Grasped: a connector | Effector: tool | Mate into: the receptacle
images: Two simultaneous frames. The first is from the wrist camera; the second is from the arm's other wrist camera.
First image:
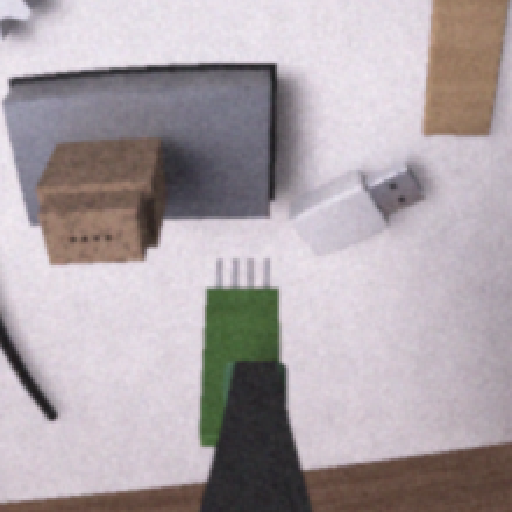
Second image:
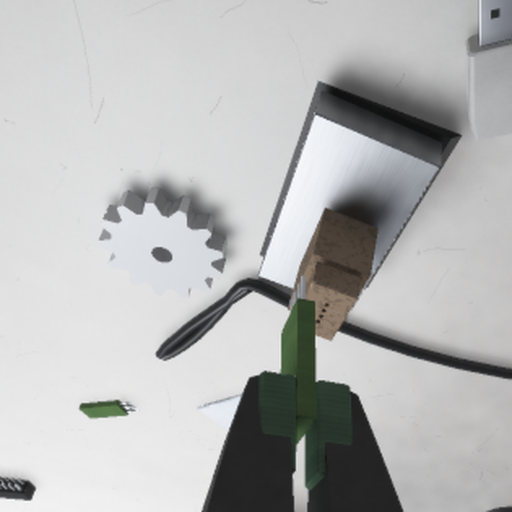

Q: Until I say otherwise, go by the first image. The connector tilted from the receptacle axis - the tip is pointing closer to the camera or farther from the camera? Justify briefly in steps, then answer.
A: If it were straight, the connector would be seen about 37° from end-on
It's seen about 48° from end-on
Its tail end leans 48 - 37 = 11° farther from the camera, so its tip points closer to the camera
Answer: Closer

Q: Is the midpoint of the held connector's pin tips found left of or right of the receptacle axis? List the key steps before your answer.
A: Tip at (243, 259), receptacle at (91, 239)
Gap along the axis ≈ 25.4 mm
Pushed straight in, it lands at (243, 181)
Its miss has a component of 140.4 px right
Scale that way ≈ 5.02 px/mm
Offset = 140.4 / 5.02 = 28.0 mm
Answer: Right

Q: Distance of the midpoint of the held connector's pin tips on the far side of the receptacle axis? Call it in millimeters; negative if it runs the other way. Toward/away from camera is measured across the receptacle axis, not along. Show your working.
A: The first image: tip at (243, 259), receptacle at (91, 239)
The second image: tip at (297, 289), receptacle at (322, 313)
Let g be the gap along the axis, d the offset away from the first image's camera, and s the offset to the right in the first image
s ≈ 28.0 mm
In the first image it looks -3.8 mm out along the axis: 0.6 g + 0.79 d - 0.13 s = -3.8
In the second image it looks -6.1 mm across the axis (right is positive): 0.91 d + 0.41 s = -6.1
Solving: g = 25.2 mm, d = -19.3 mm
Answer: -19.3
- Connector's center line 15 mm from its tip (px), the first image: (242, 334)
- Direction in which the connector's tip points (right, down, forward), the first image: [0.00, -0.86, 0.51]
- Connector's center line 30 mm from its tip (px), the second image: (297, 417)
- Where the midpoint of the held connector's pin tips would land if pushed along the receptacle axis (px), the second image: (317, 213)
